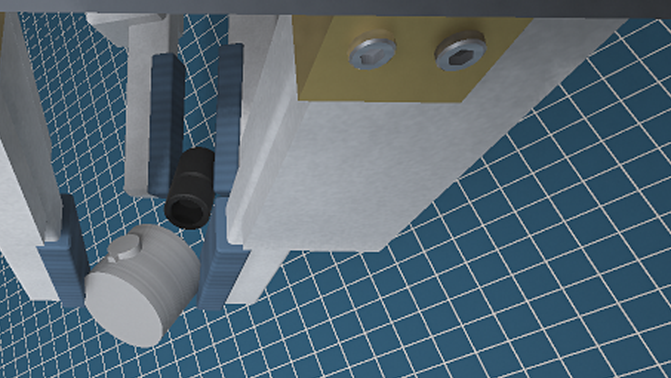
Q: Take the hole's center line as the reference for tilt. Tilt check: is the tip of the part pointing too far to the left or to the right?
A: right

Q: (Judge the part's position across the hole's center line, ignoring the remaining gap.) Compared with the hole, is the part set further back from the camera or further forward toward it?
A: Further back

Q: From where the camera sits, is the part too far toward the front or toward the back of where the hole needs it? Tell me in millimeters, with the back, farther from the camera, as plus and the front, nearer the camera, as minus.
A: +1.4 mm
